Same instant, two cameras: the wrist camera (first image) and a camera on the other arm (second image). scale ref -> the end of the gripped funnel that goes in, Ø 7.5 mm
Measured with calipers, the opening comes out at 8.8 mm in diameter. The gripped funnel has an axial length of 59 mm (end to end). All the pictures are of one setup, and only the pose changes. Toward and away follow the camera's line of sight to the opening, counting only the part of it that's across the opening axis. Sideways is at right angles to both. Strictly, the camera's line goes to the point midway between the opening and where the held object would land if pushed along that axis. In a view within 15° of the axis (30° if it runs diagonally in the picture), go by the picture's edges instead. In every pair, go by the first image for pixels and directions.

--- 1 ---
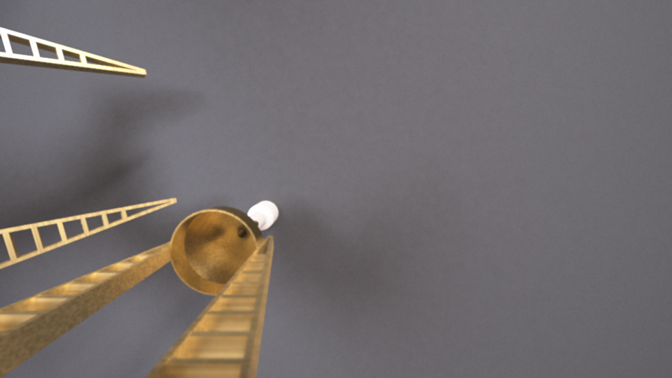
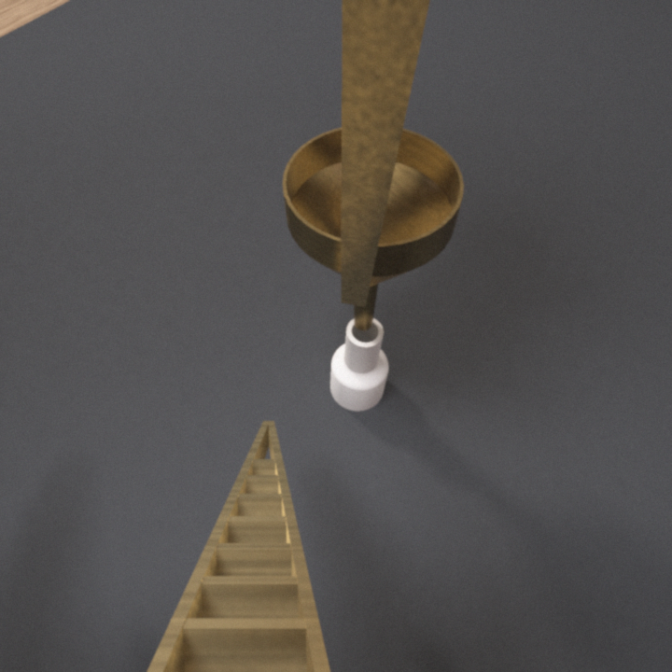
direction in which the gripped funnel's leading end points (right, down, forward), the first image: [0.00, -0.11, 0.99]

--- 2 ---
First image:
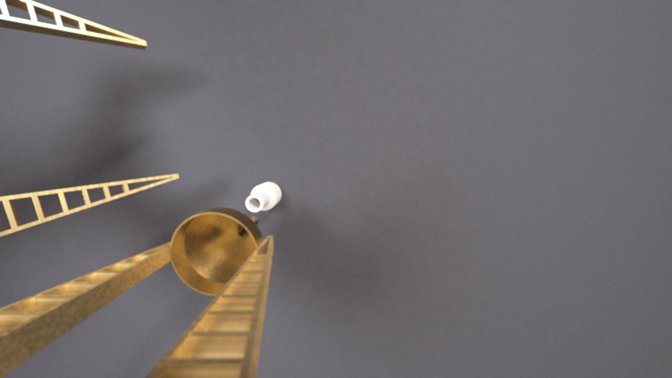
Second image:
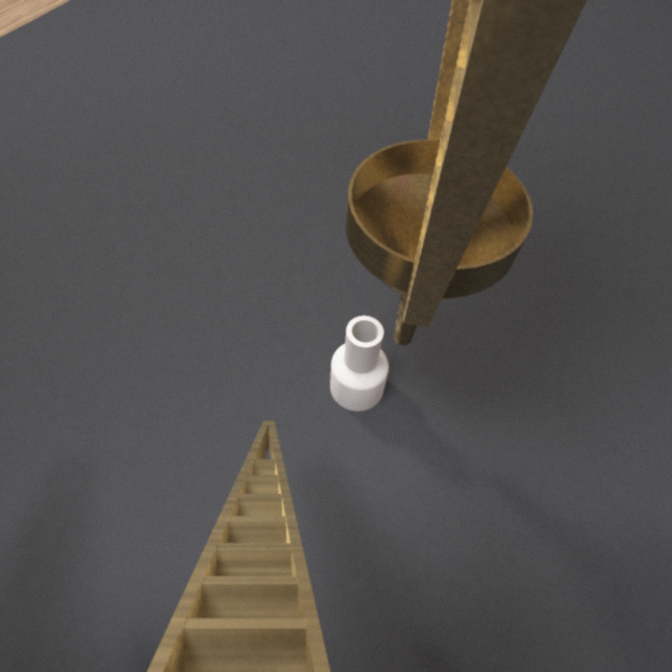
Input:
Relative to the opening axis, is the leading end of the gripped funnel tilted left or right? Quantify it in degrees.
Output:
0°
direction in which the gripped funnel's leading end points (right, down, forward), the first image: [0.00, -0.17, 0.99]

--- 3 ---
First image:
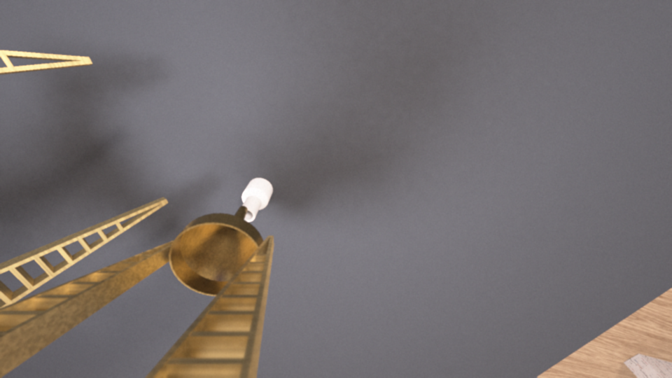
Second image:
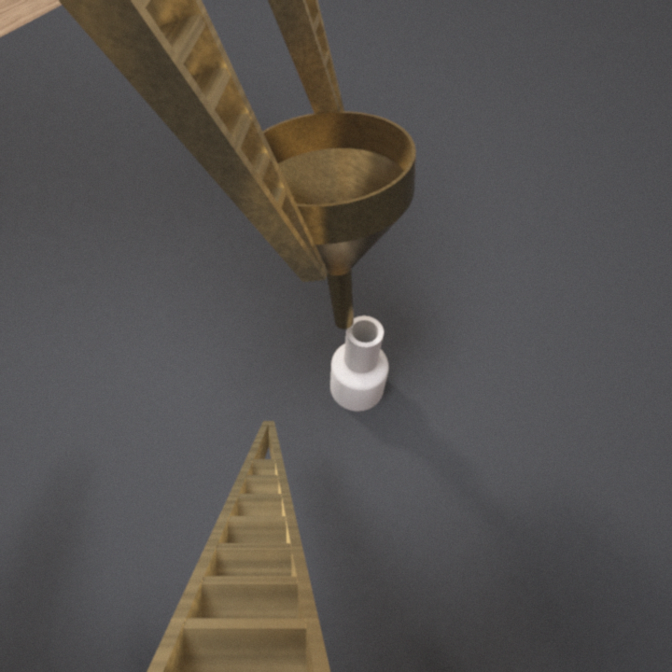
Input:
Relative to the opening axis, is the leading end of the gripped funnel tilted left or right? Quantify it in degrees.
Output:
left, 2°
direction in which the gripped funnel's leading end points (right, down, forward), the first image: [-0.13, -0.36, 0.92]
